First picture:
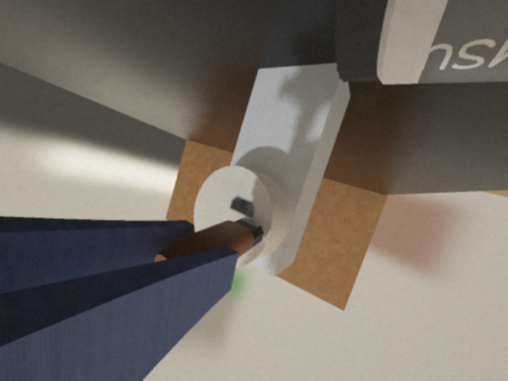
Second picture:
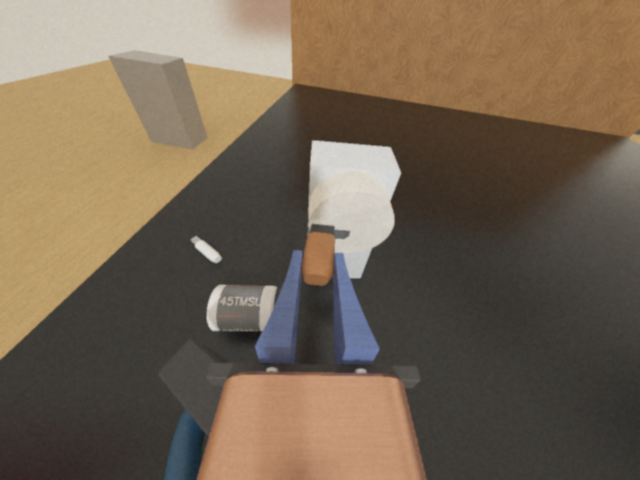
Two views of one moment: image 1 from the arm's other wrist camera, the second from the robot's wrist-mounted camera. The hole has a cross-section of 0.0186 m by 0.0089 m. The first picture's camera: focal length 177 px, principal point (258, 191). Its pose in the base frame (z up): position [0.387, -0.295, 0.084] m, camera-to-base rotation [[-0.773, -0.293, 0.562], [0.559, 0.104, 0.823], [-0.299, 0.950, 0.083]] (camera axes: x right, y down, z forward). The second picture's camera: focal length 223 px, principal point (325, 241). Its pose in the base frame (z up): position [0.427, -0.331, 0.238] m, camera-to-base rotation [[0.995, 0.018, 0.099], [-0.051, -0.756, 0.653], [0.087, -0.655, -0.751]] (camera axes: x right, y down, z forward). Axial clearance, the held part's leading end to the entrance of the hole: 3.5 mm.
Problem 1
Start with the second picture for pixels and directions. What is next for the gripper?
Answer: Tilt the held part's rear end 3.8° right and 10.4° farther from the camera, pivoting on its leading end. Move the held part 11.2 mm right and 10.3 mm farther from the camera. Then guide it straight in.
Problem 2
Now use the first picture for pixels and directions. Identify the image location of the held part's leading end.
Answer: (250, 227)
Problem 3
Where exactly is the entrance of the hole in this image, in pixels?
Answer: (242, 206)
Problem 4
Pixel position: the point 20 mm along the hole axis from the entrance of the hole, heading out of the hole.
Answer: (220, 205)
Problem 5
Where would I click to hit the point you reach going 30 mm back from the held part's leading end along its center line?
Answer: (214, 246)
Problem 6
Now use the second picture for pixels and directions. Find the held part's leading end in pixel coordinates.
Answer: (322, 228)
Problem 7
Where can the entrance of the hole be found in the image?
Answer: (337, 234)
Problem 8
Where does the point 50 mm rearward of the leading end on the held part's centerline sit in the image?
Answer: (316, 276)
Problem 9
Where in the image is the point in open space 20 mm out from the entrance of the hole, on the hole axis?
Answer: (337, 253)
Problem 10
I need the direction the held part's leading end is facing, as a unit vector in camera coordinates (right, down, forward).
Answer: [0.07, -0.62, 0.78]
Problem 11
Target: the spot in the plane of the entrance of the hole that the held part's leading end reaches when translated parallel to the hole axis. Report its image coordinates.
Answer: (322, 225)
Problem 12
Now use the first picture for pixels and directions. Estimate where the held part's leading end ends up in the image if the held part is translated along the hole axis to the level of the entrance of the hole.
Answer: (253, 227)
